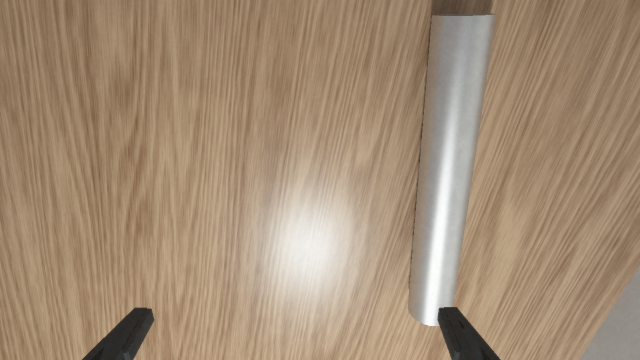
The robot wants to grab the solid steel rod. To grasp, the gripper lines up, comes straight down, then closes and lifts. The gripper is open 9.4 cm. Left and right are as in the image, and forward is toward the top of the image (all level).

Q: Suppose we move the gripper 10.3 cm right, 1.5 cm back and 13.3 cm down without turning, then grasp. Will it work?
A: Yes.
